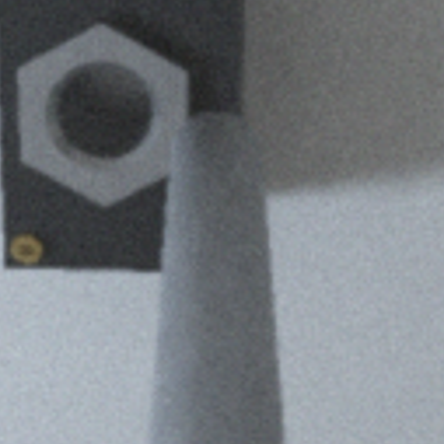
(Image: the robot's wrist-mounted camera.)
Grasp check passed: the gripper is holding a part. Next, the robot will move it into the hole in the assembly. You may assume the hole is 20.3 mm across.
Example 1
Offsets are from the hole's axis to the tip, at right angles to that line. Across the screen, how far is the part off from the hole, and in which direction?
24 mm to the right
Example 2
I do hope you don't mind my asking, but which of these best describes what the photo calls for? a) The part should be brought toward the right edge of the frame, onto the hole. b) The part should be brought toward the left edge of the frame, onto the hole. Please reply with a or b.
b
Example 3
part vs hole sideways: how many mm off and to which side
24 mm, right
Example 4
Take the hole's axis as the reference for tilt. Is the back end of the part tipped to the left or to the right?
right
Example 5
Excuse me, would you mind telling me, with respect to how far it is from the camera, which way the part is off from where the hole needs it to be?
Too near the camera
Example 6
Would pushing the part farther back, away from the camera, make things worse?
No
